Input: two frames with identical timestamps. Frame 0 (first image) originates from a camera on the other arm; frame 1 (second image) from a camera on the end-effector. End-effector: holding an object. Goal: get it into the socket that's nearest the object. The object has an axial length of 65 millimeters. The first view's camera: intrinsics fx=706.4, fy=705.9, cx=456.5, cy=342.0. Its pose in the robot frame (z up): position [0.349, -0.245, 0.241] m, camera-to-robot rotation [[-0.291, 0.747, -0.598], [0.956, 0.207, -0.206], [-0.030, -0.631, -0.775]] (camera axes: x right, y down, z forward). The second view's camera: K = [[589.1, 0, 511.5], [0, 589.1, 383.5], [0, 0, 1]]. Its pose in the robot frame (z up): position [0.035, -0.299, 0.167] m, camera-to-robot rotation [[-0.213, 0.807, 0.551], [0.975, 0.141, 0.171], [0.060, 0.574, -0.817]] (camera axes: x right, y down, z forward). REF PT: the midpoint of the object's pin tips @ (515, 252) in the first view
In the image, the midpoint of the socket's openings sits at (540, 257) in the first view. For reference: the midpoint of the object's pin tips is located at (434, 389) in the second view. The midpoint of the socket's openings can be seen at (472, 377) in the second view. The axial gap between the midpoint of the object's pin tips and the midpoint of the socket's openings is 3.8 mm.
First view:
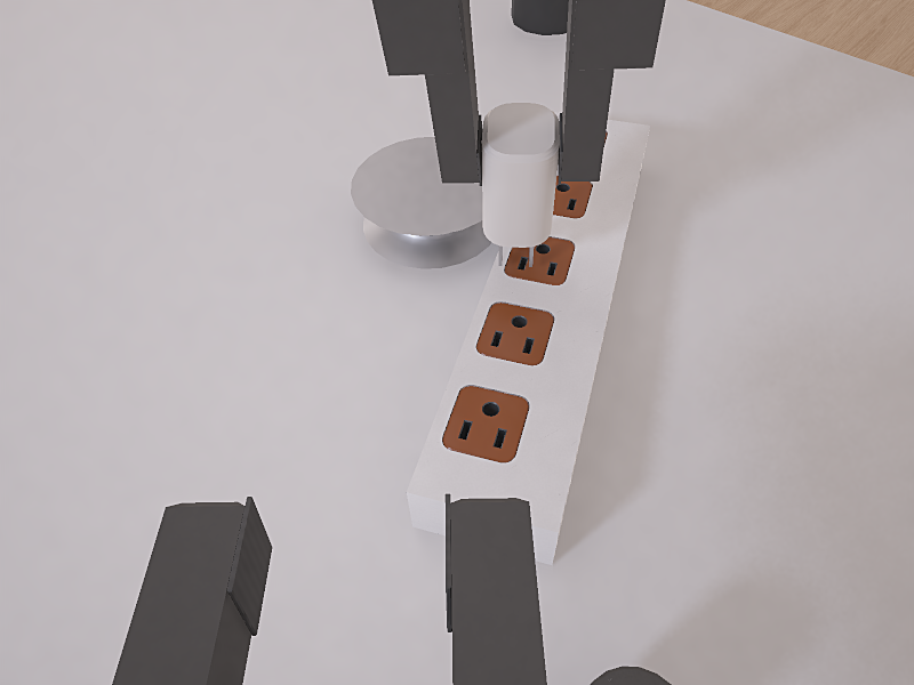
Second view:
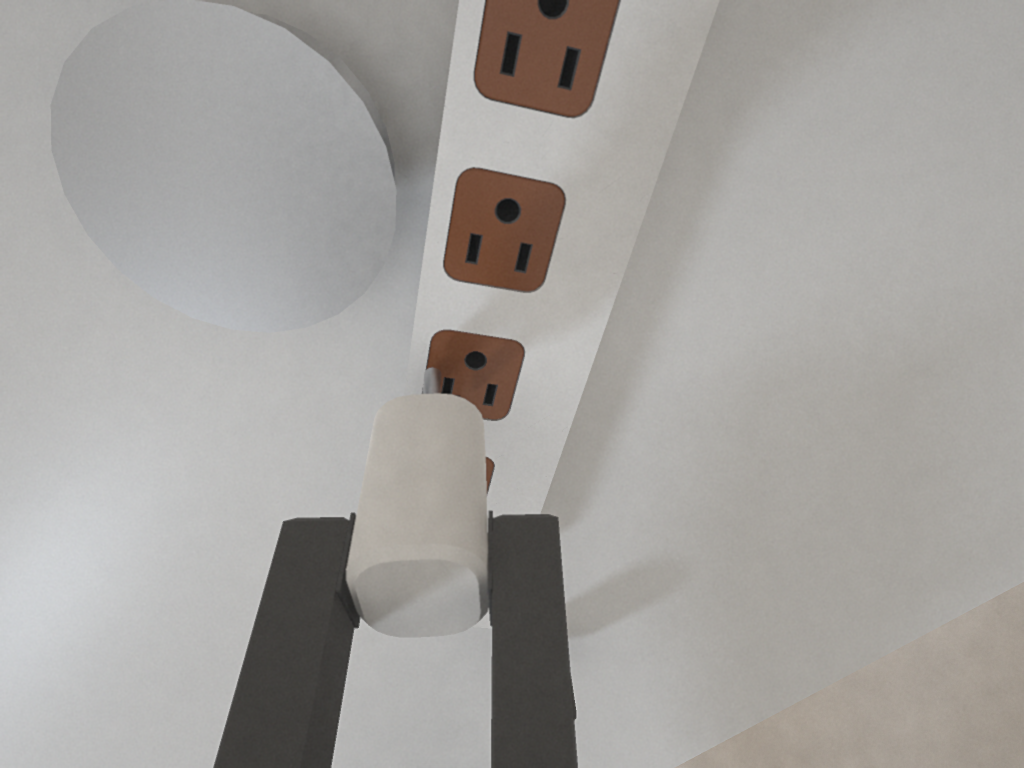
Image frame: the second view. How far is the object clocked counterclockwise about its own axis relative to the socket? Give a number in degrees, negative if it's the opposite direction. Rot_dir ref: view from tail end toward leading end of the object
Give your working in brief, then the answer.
Across its leading end, its midline runs from (409, 390) to (460, 388)
Matched to the socket, that would run from (409, 386) to (459, 392)
So it's rolled about 13° counterclockwise
Answer: +13

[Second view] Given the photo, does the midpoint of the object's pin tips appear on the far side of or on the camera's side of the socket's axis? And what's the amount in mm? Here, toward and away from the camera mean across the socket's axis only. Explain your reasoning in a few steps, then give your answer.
The second view: leading end at (434, 389), socket at (472, 377)
The first view: leading end at (515, 252), socket at (540, 257)
Let g be the gap along the axis, d the offset away from the second view's camera, and s the offset to the right in the second view
s ≈ -10.4 mm
In the second view it looks 3.3 mm out along the axis: 0.57 g + 0.82 d + 0.04 s = 3.3
In the first view it looks 1.6 mm out along the axis: 0.72 g - 0.69 d - 0.02 s = 1.6
Solving: g = 3.8 mm, d = 1.9 mm
Answer: 1.9 mm to the far side

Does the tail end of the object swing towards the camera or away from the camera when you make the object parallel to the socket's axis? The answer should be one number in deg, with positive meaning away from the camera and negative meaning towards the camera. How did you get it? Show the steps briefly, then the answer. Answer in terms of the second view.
If it were straight, the object would be seen about 36° from end-on
It's seen about 40° from end-on
Its tail end leans 40 - 36 = 4° away from the camera, so its leading end points towards the camera
Answer: -4
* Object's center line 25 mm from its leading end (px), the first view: (517, 210)
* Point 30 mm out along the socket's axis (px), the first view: (544, 203)
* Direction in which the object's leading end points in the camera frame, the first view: [0.04, 0.57, 0.82]
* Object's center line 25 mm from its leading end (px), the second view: (430, 454)
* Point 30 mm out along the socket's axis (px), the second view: (472, 446)
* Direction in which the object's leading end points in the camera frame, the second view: [-0.06, -0.64, 0.77]
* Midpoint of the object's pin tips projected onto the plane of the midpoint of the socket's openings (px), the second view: (435, 382)
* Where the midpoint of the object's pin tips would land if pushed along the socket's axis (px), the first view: (515, 258)

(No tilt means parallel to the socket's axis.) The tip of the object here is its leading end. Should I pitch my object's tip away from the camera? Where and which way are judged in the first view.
No.

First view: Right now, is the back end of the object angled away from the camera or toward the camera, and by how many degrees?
Toward the camera, 4 degrees

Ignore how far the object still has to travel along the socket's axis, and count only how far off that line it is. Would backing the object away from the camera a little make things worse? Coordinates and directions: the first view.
No

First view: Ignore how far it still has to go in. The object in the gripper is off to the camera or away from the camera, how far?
To the camera, 1.4 mm.
